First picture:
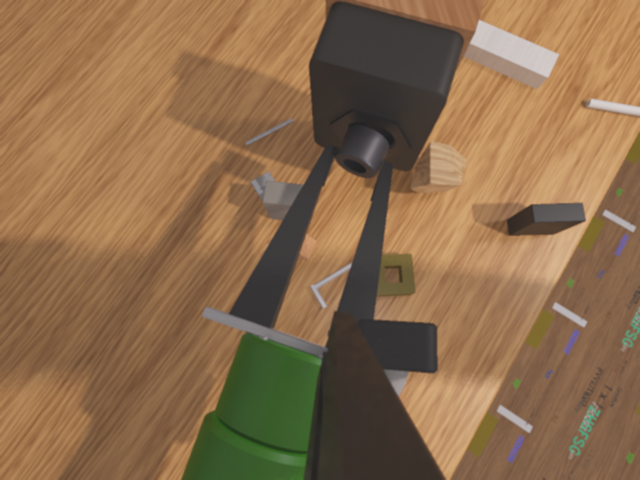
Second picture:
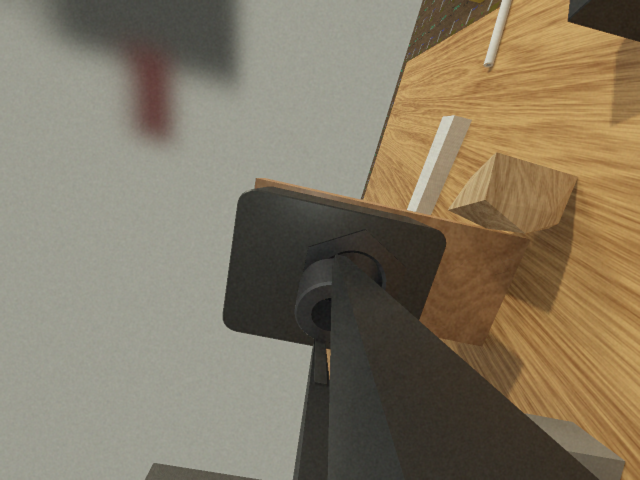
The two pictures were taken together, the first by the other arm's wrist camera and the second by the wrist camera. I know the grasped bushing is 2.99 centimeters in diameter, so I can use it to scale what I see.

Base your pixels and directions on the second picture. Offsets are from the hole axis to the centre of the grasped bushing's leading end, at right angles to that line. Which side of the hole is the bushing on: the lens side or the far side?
the lens side
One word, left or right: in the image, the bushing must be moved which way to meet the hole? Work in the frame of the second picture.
right
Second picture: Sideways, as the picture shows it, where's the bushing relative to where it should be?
Too far left
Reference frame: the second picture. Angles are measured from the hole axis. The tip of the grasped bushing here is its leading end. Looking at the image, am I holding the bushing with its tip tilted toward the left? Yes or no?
No
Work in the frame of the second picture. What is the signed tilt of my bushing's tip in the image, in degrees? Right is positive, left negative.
3°
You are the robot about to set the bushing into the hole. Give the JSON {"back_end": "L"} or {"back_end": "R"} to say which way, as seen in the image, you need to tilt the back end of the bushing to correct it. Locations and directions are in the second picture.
{"back_end": "R"}
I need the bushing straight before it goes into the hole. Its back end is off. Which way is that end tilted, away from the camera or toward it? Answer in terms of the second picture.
Away from the camera.
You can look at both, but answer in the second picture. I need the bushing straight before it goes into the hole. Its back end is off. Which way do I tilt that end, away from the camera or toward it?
Toward the camera.
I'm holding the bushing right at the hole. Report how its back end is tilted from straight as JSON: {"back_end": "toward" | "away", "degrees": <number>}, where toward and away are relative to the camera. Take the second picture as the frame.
{"back_end": "away", "degrees": 7}
